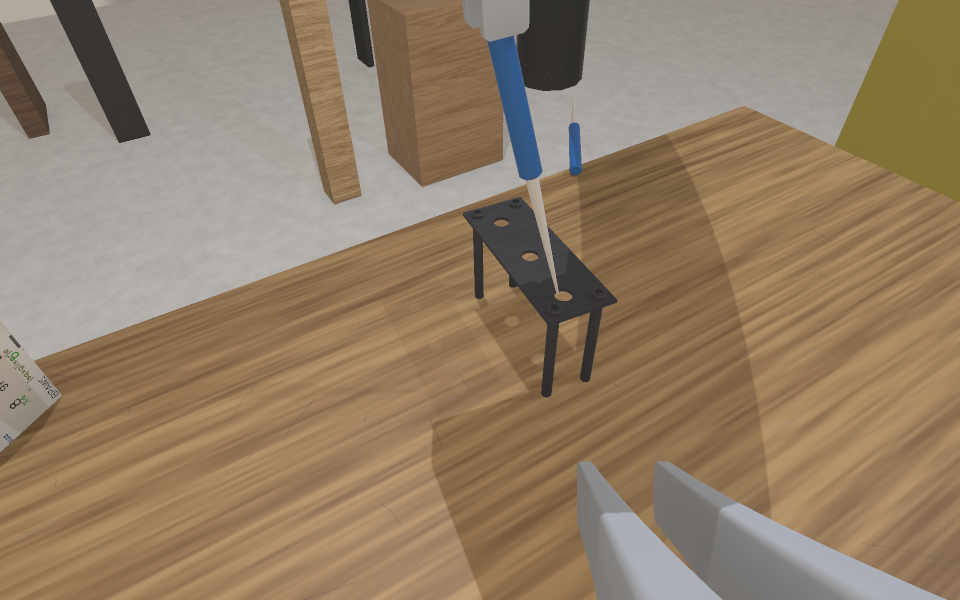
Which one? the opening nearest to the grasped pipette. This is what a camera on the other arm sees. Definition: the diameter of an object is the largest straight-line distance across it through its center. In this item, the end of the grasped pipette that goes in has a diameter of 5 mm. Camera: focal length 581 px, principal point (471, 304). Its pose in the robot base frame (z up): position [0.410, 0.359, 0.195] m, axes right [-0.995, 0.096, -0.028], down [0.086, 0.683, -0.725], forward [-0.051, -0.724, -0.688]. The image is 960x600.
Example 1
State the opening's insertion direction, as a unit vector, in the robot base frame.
[0.00, 0.00, -1.00]
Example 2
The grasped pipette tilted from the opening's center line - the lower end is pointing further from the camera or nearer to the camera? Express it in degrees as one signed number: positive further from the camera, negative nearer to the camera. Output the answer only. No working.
-5
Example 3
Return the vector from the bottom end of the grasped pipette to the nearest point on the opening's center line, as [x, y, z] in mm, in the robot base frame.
[-2.9, -1.2, 0.0]
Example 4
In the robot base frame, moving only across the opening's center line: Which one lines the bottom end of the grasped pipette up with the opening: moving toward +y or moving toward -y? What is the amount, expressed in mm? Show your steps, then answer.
Move to the right ≈ 2.4 mm, along [-0.96, 0.27, 0.00]
Move further from the camera ≈ 1.9 mm, along [-0.27, -0.96, 0.00]
y: 2.4 × 0.27 + 1.9 × -0.96 = -1.2 mm
So: -y, 1.2 mm
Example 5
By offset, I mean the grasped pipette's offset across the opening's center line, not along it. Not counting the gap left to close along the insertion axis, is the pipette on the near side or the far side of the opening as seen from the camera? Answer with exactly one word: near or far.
near
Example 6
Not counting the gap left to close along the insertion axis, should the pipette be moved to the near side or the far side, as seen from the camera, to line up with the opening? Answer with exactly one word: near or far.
far
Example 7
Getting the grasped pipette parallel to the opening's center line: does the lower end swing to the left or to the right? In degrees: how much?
left, 15°
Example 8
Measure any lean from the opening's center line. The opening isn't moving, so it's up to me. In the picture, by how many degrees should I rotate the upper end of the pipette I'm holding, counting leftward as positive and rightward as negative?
-15°
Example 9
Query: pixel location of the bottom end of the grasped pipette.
(557, 293)
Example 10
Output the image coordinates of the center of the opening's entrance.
(563, 294)
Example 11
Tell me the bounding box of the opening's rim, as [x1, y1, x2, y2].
[554, 288, 572, 301]
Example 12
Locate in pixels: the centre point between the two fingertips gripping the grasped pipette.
(496, 29)
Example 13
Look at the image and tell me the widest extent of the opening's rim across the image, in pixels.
19 px
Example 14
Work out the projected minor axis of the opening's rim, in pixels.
12 px
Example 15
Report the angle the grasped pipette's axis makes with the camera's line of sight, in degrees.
54°
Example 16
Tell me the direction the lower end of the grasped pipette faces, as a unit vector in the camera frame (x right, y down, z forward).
[0.26, 0.78, 0.57]
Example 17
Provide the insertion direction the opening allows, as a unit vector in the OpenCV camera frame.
[0.03, 0.73, 0.69]
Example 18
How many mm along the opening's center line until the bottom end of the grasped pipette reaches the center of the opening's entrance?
2.1 mm
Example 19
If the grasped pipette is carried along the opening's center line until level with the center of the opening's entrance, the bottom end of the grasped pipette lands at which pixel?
(557, 297)
